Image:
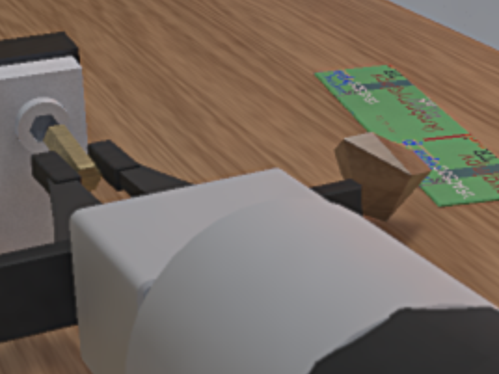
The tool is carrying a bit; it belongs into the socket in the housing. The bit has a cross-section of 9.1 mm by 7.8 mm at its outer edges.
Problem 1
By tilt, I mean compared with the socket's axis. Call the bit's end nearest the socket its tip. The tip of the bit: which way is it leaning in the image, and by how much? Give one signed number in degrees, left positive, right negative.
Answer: 2°
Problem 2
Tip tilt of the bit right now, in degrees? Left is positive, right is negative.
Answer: +2°
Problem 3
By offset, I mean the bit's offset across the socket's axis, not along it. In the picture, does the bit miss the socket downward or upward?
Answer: It misses upward in the picture.
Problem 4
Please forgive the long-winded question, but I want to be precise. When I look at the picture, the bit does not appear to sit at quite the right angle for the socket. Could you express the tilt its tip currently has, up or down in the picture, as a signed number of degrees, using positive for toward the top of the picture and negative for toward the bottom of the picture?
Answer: +2°
